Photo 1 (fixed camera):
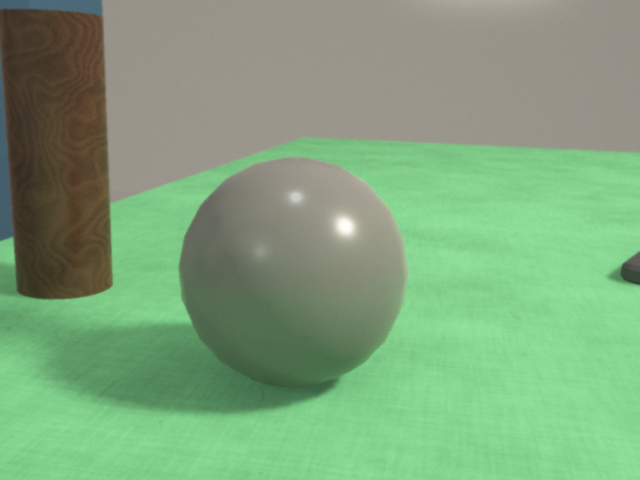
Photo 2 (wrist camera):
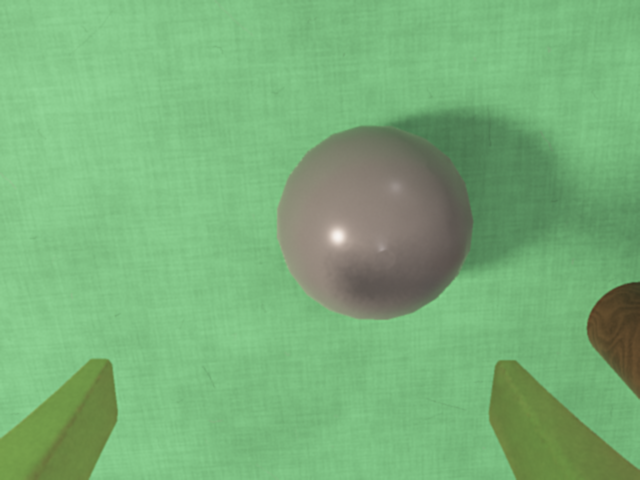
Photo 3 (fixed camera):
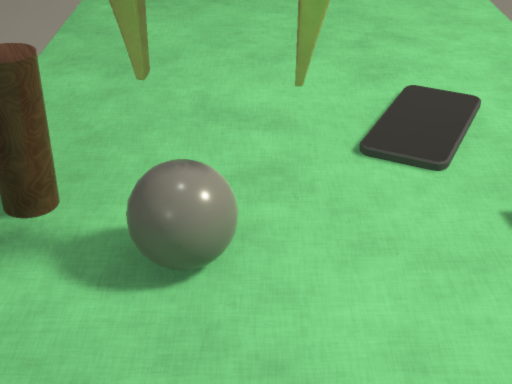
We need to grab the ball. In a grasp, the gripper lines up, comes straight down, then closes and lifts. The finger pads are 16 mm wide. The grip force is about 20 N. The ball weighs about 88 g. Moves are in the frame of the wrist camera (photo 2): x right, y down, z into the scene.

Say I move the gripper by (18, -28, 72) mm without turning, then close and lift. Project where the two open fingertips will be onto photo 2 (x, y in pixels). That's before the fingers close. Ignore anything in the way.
(242, 252) and (481, 254)

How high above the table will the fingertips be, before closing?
38 mm

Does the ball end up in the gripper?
Yes.

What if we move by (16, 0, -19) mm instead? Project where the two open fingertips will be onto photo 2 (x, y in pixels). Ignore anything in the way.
(167, 415) and (610, 416)

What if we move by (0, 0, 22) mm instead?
(146, 366) and (466, 367)

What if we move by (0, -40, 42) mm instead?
(166, 212) and (449, 214)

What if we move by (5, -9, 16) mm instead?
(159, 335) and (493, 336)

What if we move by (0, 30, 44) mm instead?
(168, 455) and (447, 455)

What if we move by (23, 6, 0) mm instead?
(222, 414) and (596, 415)
